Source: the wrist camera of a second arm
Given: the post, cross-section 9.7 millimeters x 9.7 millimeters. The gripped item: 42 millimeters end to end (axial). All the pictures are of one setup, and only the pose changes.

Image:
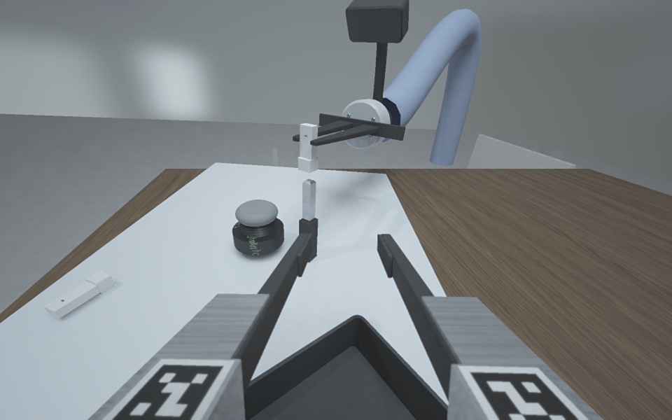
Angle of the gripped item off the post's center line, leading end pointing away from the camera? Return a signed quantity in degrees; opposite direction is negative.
0
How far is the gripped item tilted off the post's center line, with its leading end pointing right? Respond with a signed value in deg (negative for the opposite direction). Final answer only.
0
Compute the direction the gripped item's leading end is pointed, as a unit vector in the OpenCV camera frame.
[-0.07, 0.87, 0.48]

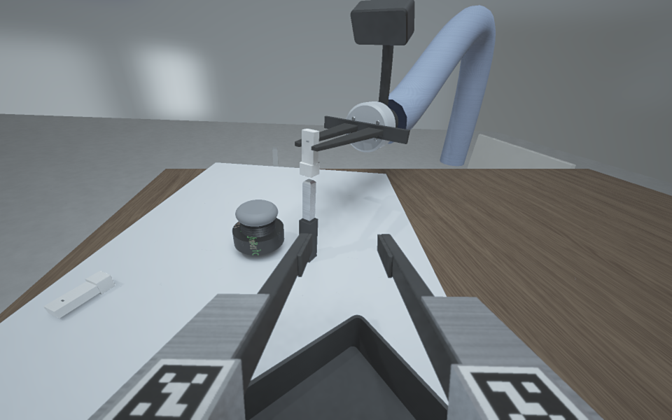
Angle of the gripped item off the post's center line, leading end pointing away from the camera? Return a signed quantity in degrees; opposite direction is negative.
0
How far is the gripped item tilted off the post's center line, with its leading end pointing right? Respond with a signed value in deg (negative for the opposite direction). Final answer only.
0
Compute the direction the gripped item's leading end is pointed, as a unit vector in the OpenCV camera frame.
[-0.07, 0.87, 0.48]

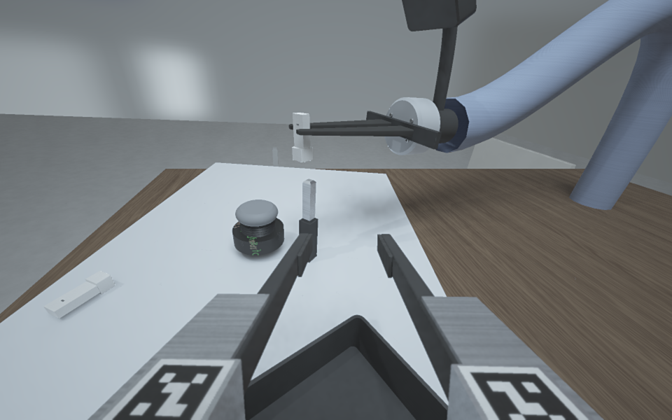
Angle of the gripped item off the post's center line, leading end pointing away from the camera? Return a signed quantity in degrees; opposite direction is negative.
-2
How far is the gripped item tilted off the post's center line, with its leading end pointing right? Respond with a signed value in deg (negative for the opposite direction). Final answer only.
+3
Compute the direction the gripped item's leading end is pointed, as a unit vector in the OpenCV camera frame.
[-0.02, 0.89, 0.46]

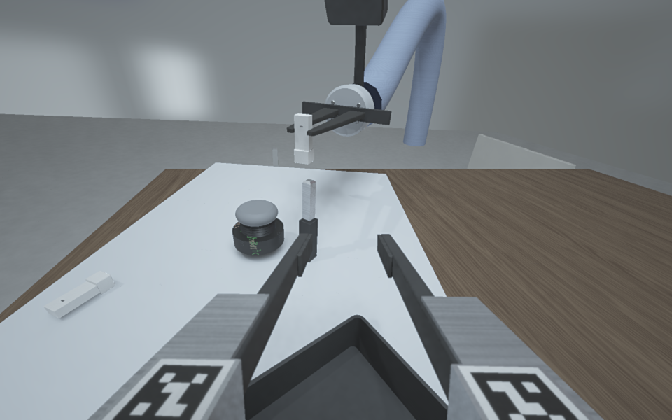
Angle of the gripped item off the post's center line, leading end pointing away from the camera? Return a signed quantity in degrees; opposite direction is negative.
0
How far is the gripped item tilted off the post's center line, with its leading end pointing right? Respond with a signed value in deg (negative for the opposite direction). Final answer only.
+2
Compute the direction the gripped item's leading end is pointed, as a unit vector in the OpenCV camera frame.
[-0.03, 0.87, 0.49]

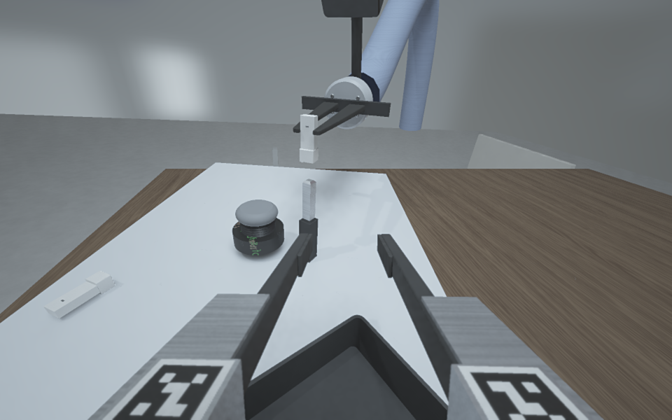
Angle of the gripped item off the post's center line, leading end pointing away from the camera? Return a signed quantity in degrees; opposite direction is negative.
-1
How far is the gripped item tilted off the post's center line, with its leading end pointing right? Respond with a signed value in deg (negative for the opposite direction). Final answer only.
+1
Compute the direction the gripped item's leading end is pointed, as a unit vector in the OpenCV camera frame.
[-0.05, 0.88, 0.47]

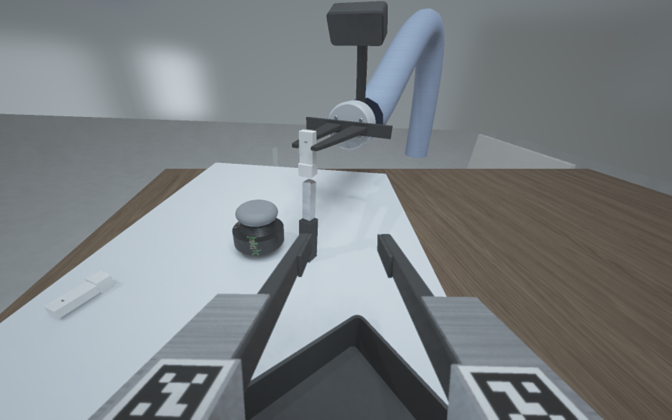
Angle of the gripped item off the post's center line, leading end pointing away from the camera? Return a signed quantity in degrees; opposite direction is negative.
-1
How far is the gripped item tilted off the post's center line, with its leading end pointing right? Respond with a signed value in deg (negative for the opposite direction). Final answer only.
+1
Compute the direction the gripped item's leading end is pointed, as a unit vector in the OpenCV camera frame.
[-0.04, 0.88, 0.47]

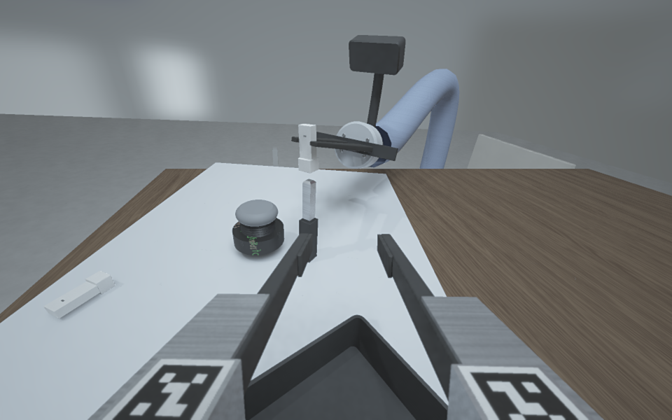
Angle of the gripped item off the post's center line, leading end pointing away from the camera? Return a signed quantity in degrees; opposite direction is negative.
-2
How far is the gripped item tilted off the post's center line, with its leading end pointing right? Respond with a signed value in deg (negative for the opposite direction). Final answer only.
+3
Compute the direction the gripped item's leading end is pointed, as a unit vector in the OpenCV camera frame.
[-0.02, 0.89, 0.46]

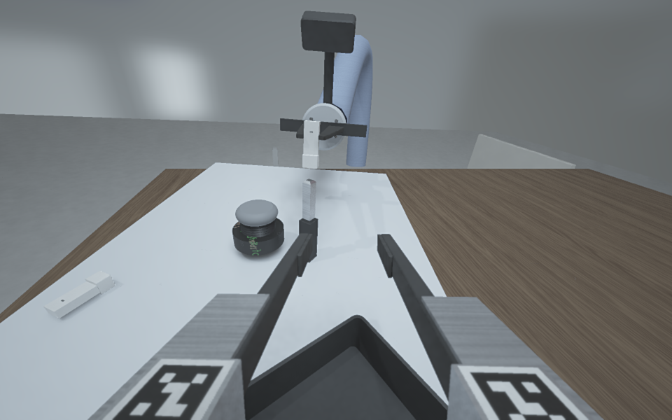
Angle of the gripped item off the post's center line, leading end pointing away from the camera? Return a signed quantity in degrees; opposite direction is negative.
-7
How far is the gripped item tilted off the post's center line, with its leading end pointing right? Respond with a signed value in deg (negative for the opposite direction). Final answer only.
-1
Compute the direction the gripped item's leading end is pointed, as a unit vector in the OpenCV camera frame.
[-0.07, 0.92, 0.38]
